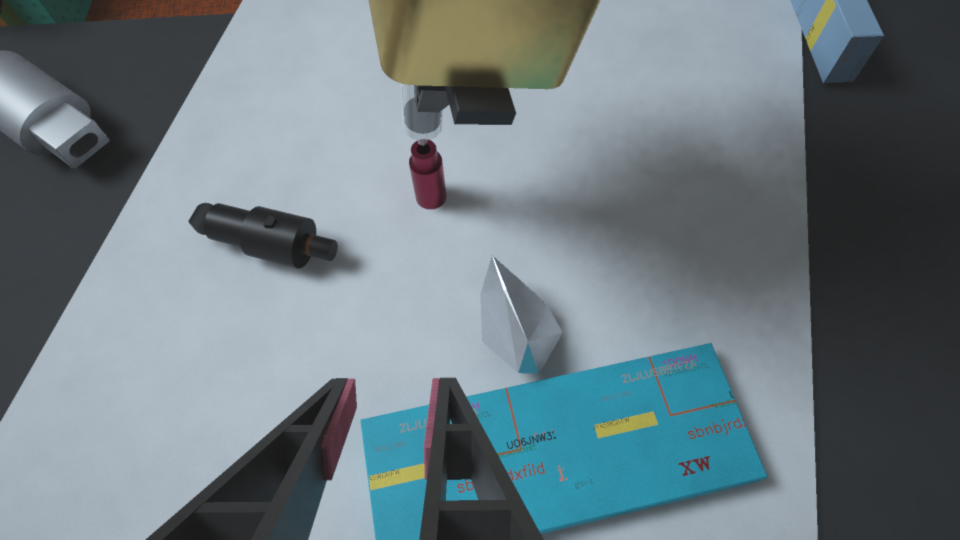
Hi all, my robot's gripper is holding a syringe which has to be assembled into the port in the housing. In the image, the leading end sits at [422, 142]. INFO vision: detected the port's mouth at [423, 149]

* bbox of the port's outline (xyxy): [416, 143, 430, 154]
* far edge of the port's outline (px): [422, 143]
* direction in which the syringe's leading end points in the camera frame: [-0.09, 0.48, 0.87]
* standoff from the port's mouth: 6.5 mm
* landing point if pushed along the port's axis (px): [423, 151]
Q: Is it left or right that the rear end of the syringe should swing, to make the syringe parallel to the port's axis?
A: left
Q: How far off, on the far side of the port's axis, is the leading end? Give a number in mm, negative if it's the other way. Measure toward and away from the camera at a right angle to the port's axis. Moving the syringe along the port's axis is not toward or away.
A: -1.4
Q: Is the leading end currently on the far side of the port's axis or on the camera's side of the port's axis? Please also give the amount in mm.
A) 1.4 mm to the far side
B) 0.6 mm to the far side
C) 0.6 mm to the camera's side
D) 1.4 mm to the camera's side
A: D
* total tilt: 6°
